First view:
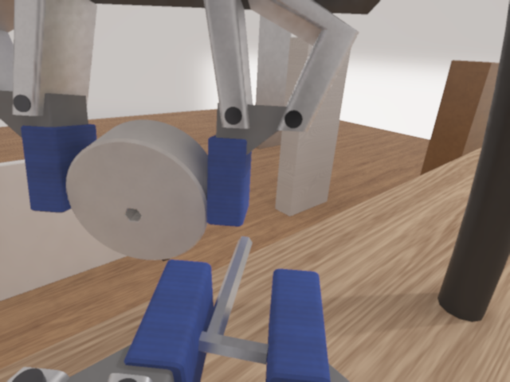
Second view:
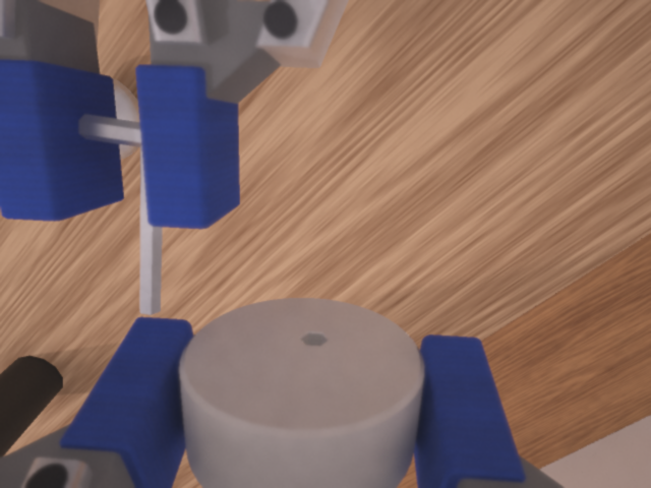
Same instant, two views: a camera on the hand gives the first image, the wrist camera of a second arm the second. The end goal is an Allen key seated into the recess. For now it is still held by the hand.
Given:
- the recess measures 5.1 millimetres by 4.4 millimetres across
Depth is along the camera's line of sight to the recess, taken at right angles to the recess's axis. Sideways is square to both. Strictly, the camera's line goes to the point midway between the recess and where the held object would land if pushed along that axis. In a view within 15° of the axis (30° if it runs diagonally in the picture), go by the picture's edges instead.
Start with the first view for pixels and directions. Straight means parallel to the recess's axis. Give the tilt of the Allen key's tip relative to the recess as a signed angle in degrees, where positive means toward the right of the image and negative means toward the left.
+6°
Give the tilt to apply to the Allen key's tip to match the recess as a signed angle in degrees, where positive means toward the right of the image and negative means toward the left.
-6°
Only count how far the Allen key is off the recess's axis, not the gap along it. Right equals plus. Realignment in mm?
-33.1 mm
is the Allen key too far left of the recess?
no
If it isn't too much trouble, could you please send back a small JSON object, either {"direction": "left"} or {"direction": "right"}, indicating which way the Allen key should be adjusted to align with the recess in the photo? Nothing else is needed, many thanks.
{"direction": "left"}
